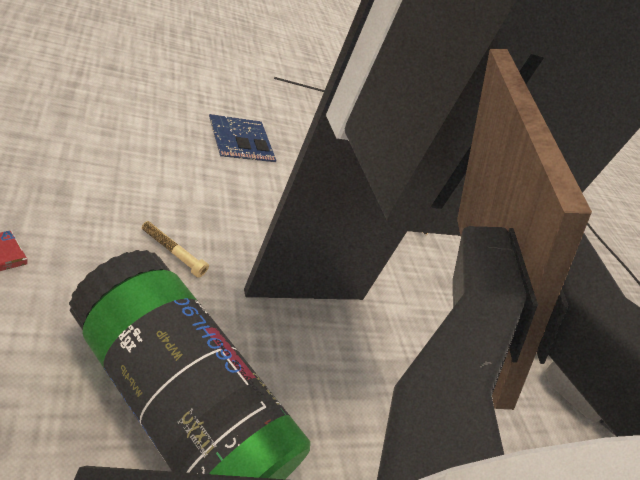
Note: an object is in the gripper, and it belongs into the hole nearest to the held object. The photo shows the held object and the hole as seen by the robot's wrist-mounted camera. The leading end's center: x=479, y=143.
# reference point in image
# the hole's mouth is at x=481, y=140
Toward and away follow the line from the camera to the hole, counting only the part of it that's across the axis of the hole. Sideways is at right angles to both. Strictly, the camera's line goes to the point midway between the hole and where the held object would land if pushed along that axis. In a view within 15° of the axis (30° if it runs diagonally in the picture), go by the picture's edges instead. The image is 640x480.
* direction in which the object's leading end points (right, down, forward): [0.08, -0.64, 0.76]
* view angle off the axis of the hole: 48°
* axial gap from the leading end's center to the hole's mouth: 4.4 mm
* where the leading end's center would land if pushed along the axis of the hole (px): x=472, y=134
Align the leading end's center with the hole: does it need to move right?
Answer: yes
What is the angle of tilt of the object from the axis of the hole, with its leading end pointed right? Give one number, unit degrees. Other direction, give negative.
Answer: 10
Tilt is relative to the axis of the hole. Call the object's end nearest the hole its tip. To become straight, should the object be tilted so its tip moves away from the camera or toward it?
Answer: It should be tilted so its tip moves toward the camera.
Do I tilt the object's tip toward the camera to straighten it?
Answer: Yes.
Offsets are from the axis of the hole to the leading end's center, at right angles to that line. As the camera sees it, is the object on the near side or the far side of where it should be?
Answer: the near side
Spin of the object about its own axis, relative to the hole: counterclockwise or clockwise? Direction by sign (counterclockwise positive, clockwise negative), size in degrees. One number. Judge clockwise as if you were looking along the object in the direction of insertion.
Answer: 21
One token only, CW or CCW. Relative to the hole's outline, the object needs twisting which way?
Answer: CW
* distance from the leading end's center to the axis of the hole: 4.3 mm
